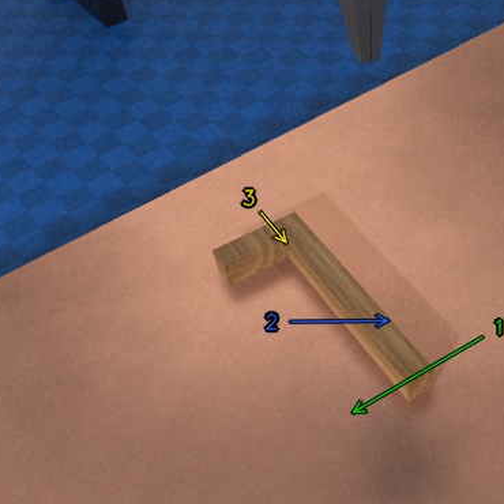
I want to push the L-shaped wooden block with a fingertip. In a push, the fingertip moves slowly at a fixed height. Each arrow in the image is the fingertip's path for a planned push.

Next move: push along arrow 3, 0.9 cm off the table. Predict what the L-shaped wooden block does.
It slides along with almost no turn.
